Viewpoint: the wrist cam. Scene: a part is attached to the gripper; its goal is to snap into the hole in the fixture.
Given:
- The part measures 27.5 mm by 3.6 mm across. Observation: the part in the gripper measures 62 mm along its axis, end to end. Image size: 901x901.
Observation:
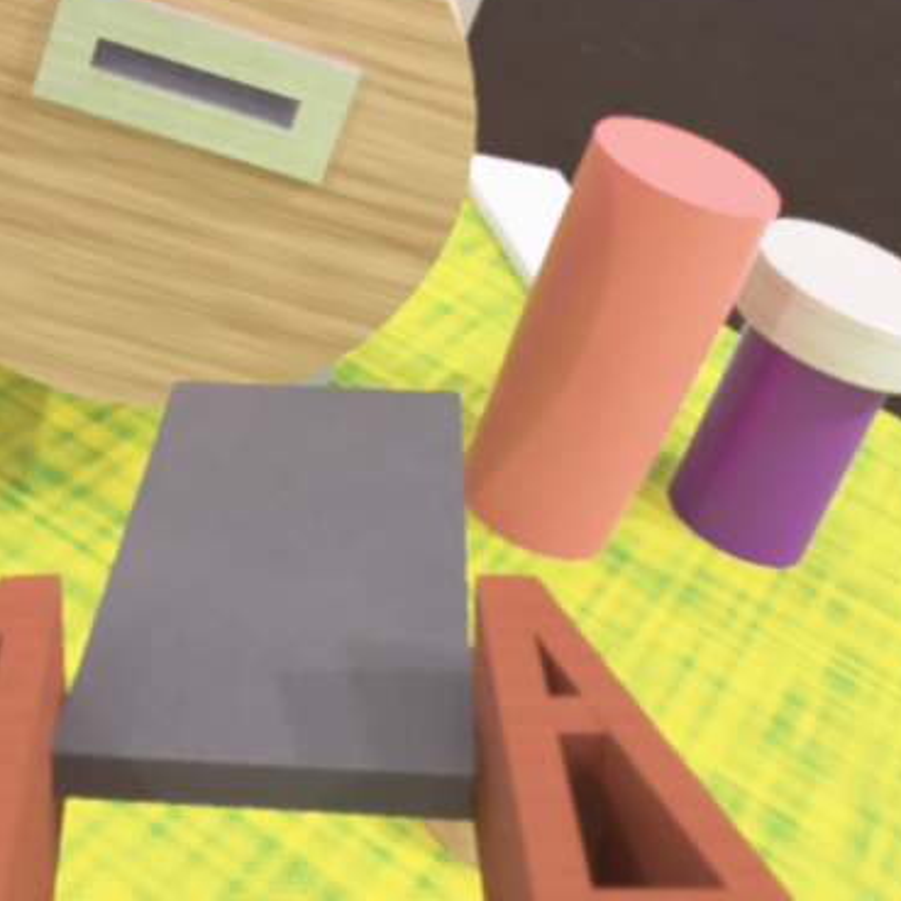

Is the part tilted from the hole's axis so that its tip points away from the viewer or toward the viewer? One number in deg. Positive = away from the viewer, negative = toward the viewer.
8
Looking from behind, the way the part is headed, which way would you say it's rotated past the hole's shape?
Counterclockwise.
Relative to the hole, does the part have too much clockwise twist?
No.
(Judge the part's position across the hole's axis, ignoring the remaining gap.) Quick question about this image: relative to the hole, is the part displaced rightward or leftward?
It's displaced rightward.
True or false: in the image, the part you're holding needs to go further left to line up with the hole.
True
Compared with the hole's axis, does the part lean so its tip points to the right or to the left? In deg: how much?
4° right
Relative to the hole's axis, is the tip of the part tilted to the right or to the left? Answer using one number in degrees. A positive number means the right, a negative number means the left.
4
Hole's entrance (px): (195, 84)
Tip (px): (316, 403)
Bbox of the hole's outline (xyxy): [88, 36, 301, 131]
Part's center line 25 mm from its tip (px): (299, 521)
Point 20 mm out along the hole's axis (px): (186, 145)
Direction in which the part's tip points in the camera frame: [0.08, -0.20, 0.98]
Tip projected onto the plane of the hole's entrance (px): (315, 94)
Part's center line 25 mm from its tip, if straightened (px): (317, 561)
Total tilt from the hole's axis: 9°
